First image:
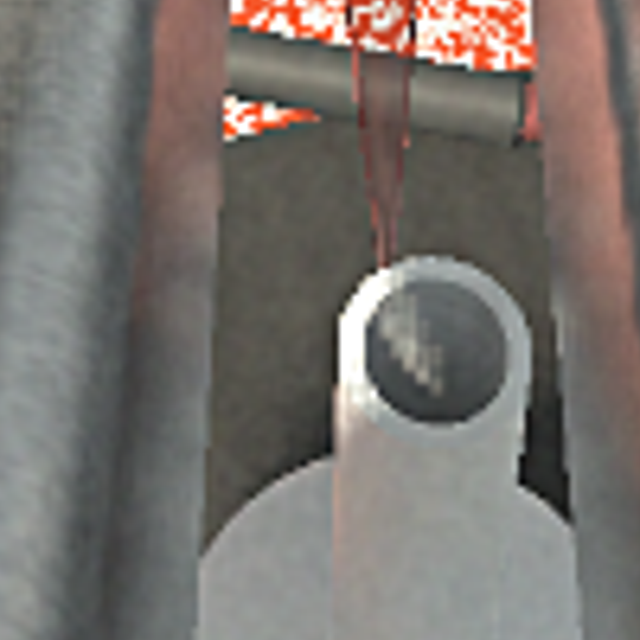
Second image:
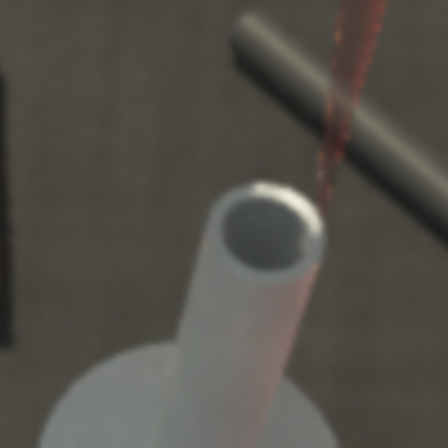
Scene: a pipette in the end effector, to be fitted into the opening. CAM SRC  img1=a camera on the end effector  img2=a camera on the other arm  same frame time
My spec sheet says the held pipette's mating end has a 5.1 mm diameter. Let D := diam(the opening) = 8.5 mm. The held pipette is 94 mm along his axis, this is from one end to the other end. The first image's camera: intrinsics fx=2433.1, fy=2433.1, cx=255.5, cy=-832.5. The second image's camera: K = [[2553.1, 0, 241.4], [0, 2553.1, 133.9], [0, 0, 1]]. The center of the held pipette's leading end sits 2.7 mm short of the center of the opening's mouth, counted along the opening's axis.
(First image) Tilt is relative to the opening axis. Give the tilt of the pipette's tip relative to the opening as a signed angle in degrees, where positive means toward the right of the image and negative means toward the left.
+2°
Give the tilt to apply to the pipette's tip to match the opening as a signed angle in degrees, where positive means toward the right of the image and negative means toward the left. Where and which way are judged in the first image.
-2°
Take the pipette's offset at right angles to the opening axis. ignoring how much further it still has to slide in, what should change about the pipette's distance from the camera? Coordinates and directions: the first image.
make it closer
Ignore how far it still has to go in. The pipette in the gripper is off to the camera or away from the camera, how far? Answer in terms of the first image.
Away from the camera, 3.6 mm.
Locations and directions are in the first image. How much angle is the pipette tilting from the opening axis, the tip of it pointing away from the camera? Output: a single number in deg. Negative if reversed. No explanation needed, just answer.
4
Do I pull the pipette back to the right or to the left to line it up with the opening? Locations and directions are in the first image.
right
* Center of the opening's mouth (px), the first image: (435, 350)
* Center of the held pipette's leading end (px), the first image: (385, 260)
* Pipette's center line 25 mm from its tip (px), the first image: (381, 43)
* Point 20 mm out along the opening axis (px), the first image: (451, 162)
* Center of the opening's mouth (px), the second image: (266, 233)
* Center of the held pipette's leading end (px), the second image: (319, 210)
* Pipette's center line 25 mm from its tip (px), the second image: (356, 34)
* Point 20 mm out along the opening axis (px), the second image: (303, 109)
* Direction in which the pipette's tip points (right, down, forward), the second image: [-0.10, 0.63, 0.77]
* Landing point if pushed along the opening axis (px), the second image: (314, 225)
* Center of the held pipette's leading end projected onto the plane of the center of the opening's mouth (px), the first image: (384, 283)
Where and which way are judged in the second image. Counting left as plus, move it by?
4.1 mm
